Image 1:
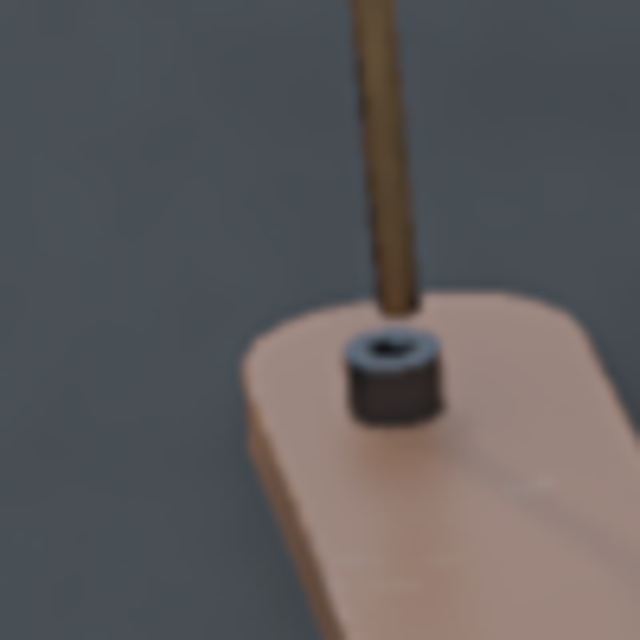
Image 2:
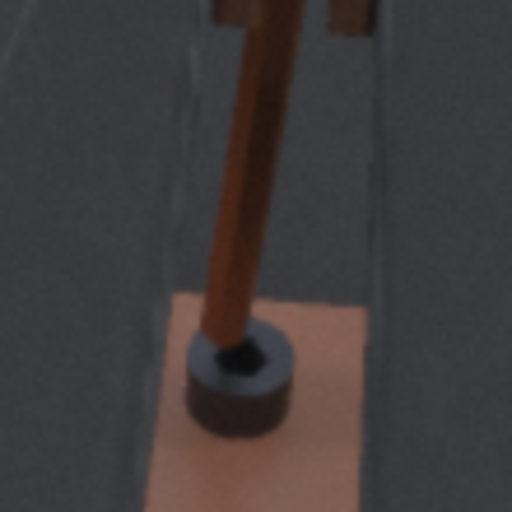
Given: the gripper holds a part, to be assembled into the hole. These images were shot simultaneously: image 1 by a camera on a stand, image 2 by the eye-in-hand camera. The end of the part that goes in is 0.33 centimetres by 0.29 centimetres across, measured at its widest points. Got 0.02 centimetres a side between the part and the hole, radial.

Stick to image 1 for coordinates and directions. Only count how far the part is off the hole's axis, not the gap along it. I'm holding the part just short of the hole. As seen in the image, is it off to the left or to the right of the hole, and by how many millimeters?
To the right, 0.8 mm

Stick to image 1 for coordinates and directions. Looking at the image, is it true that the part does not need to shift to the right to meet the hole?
Yes

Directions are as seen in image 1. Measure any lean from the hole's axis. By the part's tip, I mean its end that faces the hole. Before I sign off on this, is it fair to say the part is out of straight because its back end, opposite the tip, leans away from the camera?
Yes

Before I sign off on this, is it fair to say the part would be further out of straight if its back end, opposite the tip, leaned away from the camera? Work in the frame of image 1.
Yes

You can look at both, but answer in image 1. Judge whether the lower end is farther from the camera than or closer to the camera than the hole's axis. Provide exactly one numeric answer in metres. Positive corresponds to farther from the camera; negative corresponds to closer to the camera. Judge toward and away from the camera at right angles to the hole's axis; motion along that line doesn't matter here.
-0.0012

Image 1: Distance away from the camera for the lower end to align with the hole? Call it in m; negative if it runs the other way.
+0.0012

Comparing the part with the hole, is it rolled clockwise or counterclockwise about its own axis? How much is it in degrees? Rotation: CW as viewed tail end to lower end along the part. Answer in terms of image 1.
Can't tell exactly from this view: probably between 2 degrees clockwise and 28 degrees counterclockwise. I'd look again from closer, or from another side.
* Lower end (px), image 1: (399, 314)
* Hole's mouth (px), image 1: (391, 347)
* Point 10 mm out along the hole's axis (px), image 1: (380, 219)
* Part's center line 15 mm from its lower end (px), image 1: (382, 115)
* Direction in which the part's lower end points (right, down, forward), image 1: [0.04, 0.89, 0.45]
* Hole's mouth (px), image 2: (241, 355)
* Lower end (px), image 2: (223, 331)
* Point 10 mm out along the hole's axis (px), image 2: (248, 257)
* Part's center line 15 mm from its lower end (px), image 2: (249, 179)
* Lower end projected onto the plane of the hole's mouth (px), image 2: (221, 360)
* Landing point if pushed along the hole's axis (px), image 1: (402, 353)

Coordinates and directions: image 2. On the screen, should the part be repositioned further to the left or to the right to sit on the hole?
It should be repositioned further to the right.

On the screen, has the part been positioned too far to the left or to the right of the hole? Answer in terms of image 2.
It has been positioned too far to the left.
